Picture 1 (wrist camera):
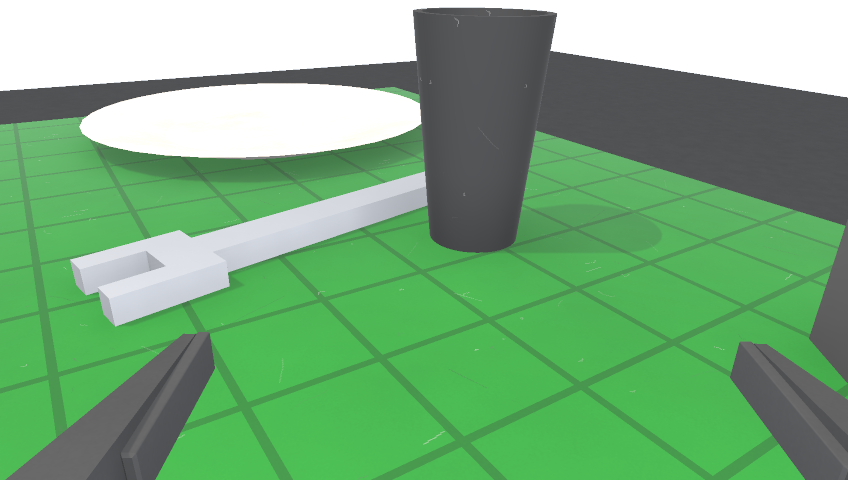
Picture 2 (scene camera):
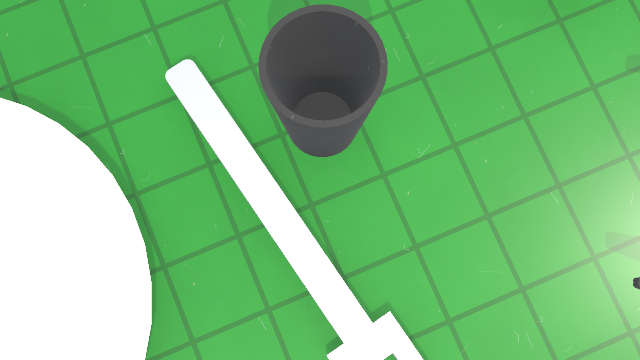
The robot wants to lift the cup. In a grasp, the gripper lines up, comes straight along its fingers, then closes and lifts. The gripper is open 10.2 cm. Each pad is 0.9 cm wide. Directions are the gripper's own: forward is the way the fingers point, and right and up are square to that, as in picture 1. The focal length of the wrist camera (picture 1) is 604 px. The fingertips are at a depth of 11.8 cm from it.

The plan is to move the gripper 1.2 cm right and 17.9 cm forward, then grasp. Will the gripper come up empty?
No.

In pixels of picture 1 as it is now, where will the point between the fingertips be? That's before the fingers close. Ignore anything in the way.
(473, 131)

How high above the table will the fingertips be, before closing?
5.2 cm
